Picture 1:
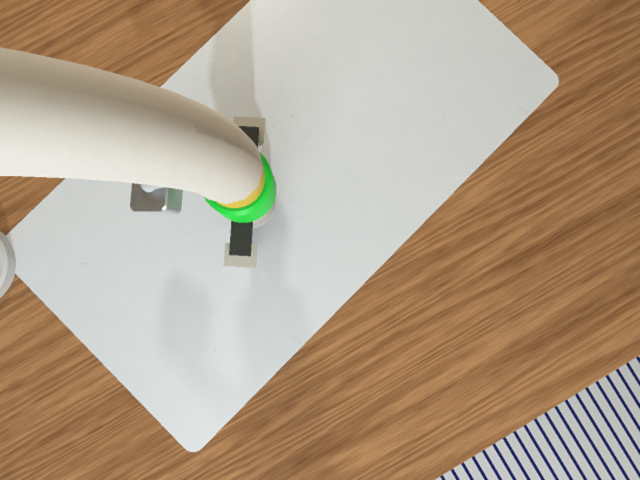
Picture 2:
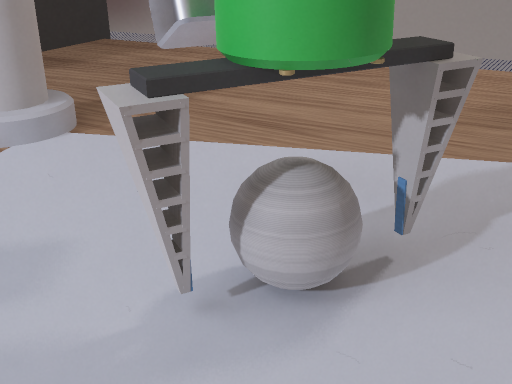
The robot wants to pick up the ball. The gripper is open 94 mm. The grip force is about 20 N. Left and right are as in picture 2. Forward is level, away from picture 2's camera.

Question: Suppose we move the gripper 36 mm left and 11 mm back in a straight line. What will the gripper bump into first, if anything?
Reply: The ball
